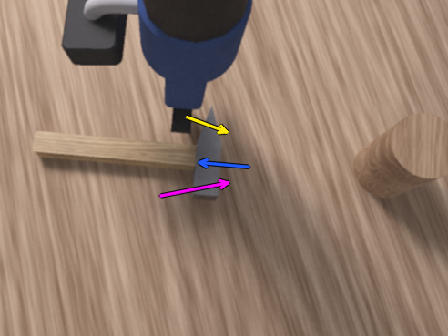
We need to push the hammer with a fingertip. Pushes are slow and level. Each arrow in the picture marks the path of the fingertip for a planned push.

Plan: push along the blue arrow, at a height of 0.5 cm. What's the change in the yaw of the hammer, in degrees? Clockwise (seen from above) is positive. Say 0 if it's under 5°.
0
